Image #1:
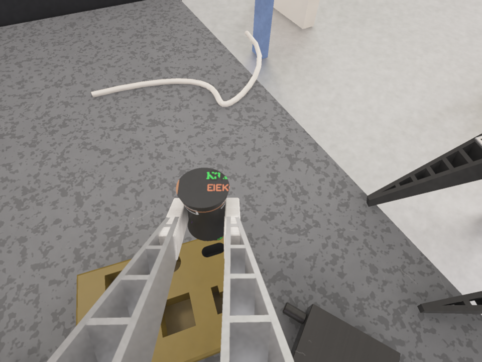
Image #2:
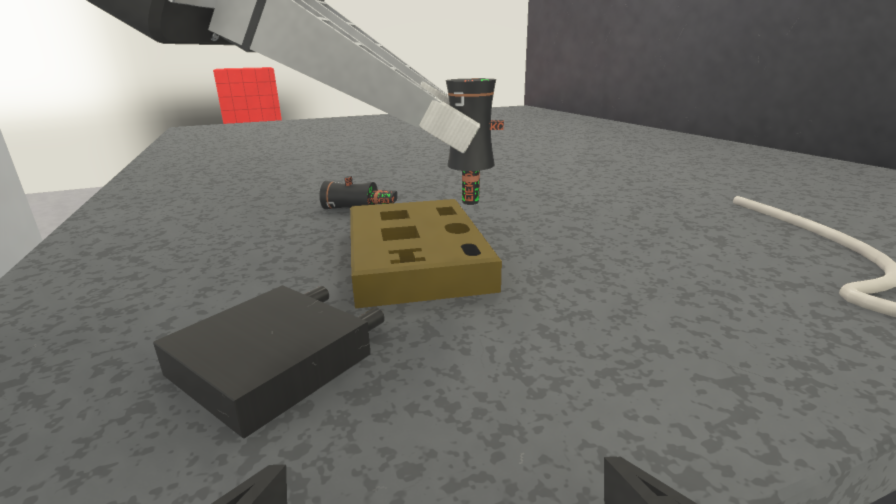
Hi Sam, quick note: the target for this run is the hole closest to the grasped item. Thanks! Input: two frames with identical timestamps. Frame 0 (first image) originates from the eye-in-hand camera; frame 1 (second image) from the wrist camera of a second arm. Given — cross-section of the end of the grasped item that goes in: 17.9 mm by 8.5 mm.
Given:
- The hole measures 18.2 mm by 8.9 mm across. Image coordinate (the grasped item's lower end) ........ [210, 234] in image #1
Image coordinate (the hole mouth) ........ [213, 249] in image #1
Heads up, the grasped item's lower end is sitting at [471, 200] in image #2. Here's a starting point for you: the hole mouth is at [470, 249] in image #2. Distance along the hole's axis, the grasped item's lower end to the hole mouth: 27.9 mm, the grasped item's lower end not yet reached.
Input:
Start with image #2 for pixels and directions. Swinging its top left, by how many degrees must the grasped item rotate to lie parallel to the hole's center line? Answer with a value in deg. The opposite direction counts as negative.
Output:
0

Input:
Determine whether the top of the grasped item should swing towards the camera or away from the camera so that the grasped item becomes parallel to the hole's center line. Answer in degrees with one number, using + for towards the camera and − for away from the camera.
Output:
0

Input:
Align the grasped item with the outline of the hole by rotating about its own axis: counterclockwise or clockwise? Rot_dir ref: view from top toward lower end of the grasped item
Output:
Counterclockwise

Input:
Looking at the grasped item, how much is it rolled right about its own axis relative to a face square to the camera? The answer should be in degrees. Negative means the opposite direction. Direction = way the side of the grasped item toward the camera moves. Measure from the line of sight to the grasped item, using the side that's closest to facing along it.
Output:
-4
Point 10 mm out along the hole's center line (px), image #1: [212, 244]
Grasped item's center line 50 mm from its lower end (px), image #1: [204, 196]
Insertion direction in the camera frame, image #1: [-0.03, 0.57, 0.82]
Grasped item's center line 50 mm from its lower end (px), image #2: [470, 99]
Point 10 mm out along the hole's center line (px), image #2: [470, 232]
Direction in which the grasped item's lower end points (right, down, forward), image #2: [0.02, 0.92, 0.39]
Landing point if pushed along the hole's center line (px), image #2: [470, 249]
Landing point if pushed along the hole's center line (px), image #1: [213, 249]

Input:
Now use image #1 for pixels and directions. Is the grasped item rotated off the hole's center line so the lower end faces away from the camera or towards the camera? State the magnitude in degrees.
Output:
0 degrees
